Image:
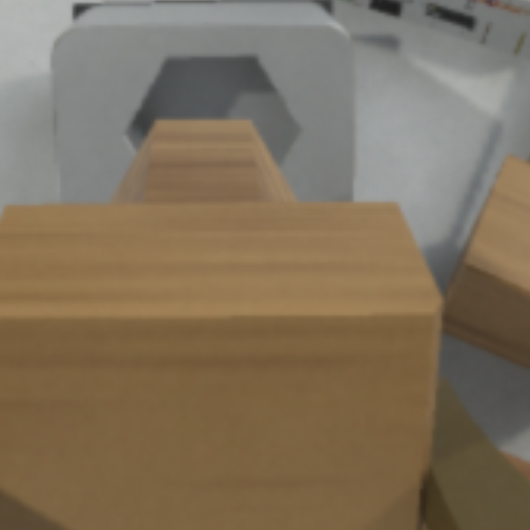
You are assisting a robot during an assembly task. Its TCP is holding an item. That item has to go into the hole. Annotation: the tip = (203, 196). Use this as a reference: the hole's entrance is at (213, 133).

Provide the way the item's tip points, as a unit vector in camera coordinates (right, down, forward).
[-0.04, -0.35, 0.94]
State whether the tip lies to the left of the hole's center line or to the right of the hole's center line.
left
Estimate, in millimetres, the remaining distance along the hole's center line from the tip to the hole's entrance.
Unclear when looking along the axis: probably 25 to 52 mm. A look from the side would help.
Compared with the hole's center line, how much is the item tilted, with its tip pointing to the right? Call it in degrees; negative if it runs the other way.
-0.1
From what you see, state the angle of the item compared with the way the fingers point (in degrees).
3.0 deg
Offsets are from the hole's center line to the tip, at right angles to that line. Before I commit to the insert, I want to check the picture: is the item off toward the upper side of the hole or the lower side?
It's off toward the lower side in the picture.
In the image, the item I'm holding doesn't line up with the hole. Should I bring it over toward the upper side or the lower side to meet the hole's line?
upper
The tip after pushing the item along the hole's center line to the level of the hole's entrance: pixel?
(204, 143)
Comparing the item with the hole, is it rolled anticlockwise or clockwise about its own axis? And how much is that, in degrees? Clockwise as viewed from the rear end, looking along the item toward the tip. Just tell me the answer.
clockwise, 1.0 deg
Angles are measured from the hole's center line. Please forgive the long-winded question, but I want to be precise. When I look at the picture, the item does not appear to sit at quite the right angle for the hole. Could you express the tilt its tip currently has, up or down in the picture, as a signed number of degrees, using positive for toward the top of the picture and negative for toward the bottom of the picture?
+4.1°
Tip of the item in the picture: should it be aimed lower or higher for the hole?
lower
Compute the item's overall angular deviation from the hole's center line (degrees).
4.1 deg
